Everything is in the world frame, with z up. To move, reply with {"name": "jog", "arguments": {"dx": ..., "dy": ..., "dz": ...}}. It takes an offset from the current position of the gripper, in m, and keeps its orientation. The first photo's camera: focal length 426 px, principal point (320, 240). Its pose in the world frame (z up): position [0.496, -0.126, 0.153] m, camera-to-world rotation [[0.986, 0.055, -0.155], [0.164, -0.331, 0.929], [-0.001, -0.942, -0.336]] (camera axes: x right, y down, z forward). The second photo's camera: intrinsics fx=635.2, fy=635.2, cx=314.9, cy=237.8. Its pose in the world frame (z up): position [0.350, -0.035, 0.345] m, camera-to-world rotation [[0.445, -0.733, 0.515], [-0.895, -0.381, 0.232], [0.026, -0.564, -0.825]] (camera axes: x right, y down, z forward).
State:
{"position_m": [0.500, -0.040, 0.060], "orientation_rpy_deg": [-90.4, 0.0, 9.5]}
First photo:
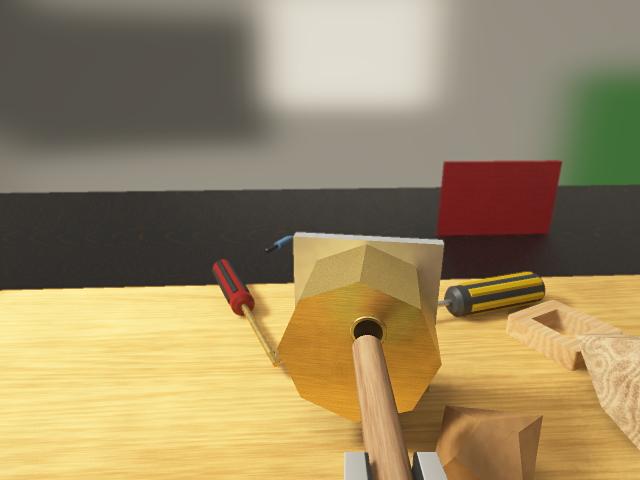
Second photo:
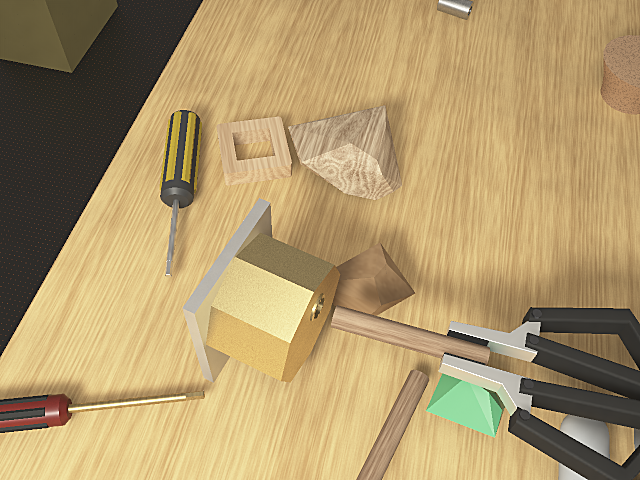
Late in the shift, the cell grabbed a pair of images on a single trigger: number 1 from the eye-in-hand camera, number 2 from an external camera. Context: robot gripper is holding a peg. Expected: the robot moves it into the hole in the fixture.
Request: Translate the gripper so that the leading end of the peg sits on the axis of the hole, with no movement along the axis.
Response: {"name": "jog", "arguments": {"dx": 0.000, "dy": 0.000, "dz": 0.002}}
